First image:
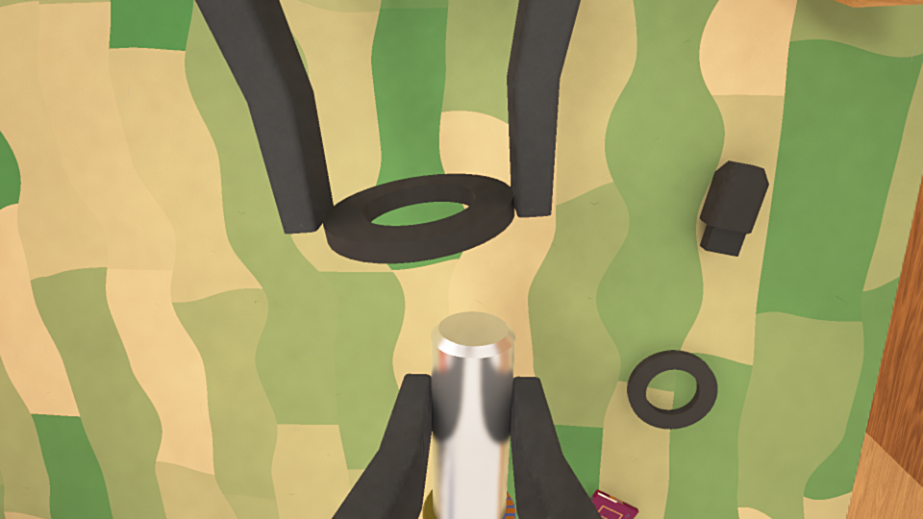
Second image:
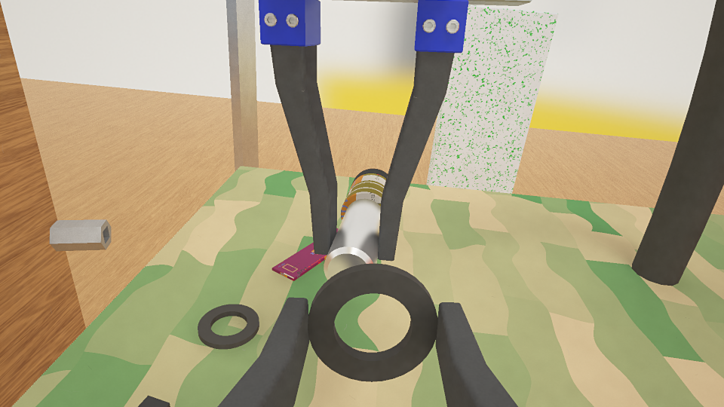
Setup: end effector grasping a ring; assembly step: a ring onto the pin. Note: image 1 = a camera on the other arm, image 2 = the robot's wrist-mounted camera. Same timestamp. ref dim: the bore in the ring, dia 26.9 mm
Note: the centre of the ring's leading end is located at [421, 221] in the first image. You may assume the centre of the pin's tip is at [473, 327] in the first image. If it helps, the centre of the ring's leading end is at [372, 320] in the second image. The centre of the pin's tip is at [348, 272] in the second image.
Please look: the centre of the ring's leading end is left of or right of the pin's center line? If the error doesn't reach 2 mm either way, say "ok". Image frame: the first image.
Left

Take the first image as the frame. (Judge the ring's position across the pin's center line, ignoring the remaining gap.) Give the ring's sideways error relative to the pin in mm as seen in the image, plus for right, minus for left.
-12.7 mm

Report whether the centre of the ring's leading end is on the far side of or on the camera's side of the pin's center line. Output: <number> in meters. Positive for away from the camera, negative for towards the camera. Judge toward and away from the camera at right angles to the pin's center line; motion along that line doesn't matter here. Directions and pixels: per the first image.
0.0029

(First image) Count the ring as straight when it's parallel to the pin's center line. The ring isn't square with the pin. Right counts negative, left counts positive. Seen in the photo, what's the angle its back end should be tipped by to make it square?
-8°

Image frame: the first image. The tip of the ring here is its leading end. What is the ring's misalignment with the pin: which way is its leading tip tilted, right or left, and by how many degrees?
Right, 8 degrees

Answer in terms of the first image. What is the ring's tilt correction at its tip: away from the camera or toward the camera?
The tip needs 3° toward the camera.
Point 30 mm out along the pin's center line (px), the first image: [475, 214]
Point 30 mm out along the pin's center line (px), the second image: [335, 315]
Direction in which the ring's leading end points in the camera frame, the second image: [-0.02, -0.30, 0.95]
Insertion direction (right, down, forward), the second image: [0.12, -0.35, 0.93]
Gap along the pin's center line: 0.0273 m
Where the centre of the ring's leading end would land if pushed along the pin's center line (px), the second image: [379, 280]
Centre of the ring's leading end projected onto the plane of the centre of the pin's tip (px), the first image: [423, 322]

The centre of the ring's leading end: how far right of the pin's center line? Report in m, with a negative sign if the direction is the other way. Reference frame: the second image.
0.0131
